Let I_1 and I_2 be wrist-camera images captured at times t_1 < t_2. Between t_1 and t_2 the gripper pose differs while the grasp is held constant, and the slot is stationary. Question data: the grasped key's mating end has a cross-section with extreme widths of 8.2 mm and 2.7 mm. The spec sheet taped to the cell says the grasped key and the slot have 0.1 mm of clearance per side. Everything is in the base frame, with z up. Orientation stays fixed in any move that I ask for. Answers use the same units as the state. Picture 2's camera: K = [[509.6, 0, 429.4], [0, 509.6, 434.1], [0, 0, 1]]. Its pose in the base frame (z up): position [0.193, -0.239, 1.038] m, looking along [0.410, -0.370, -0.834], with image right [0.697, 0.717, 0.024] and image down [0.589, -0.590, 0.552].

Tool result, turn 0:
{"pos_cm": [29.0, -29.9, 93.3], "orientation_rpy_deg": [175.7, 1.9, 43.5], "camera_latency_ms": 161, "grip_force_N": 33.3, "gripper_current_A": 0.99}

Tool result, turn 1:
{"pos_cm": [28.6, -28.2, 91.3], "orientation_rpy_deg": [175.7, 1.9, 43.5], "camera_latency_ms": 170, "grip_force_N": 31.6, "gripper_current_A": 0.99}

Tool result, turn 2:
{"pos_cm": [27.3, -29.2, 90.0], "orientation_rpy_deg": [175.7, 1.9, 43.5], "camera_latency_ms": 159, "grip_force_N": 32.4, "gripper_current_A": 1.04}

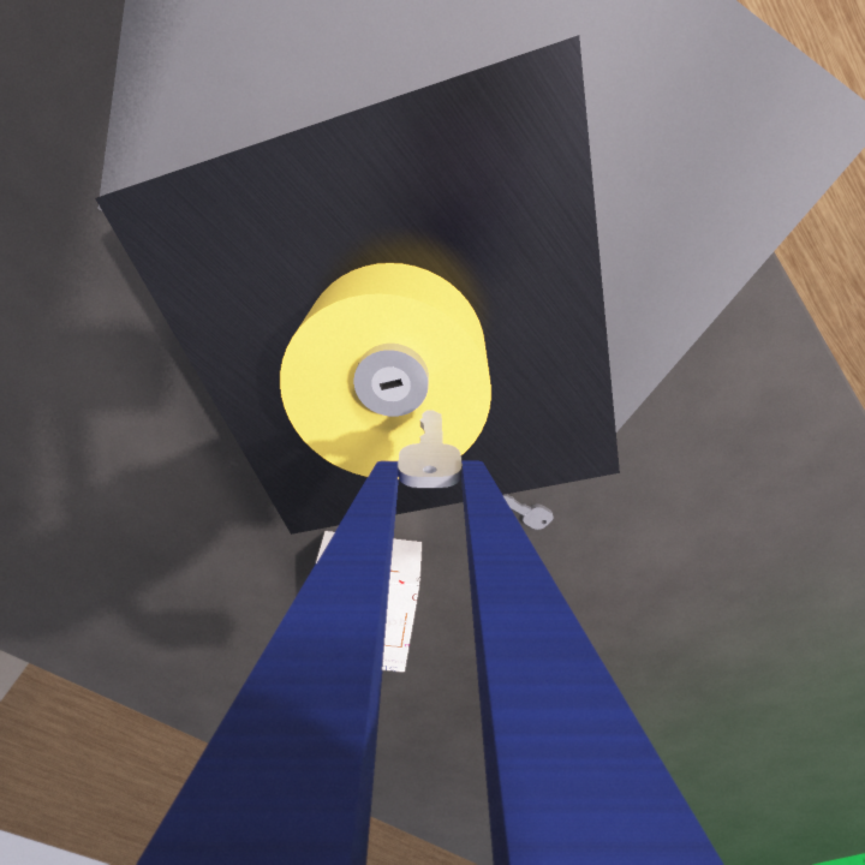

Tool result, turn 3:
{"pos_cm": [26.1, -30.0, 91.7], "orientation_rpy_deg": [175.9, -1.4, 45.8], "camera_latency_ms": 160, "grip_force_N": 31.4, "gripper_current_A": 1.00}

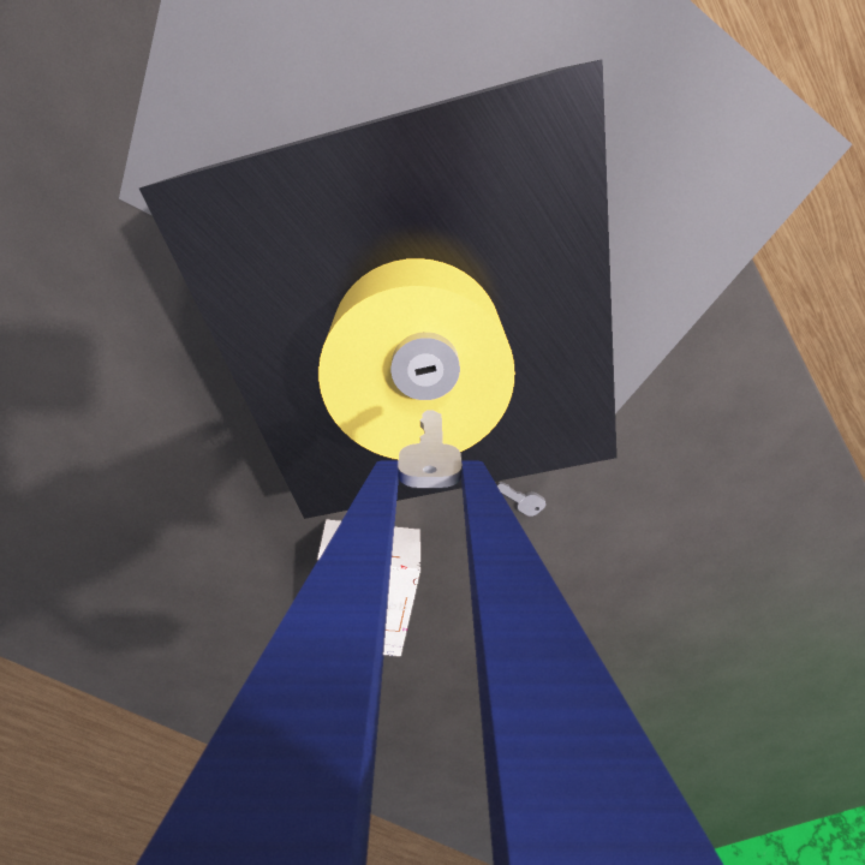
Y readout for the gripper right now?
-30.0 cm

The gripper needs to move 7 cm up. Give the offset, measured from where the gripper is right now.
[0.0, 0.0, 7.0]

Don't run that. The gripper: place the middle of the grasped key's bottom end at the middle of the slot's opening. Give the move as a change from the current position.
[-0.4, 0.2, -2.6]

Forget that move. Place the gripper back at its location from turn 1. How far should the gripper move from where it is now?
[2.5, 1.8, -0.4]
